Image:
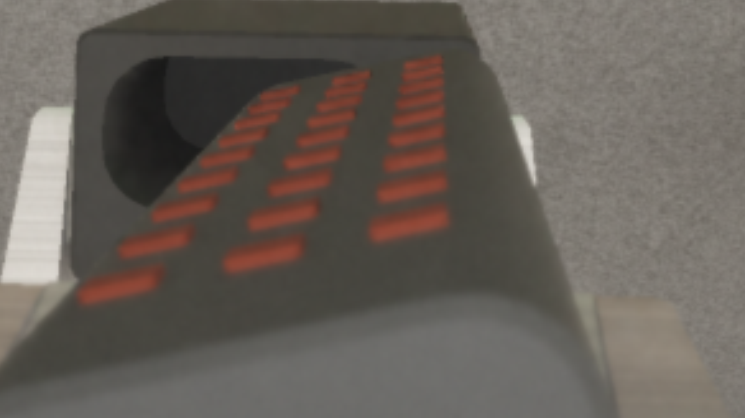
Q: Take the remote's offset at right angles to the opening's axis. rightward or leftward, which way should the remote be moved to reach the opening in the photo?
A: leftward
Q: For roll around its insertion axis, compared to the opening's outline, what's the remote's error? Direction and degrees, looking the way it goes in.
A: Counterclockwise 13°
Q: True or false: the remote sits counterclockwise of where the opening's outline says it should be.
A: True.
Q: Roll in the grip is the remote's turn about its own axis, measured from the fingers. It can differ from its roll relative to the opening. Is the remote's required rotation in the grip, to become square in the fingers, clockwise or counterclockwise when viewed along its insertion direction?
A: Clockwise
